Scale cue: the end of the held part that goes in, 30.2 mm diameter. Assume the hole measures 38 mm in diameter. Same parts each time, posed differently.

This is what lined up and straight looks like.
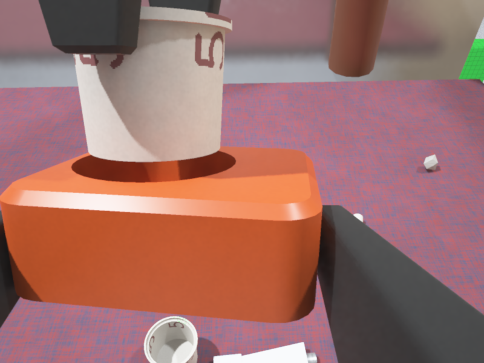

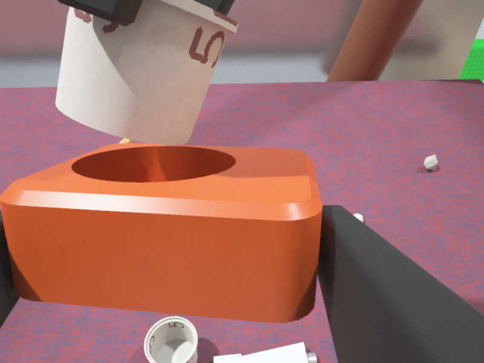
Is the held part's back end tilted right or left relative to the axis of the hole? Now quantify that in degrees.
right, 17.5 deg
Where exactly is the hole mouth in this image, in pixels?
(157, 160)
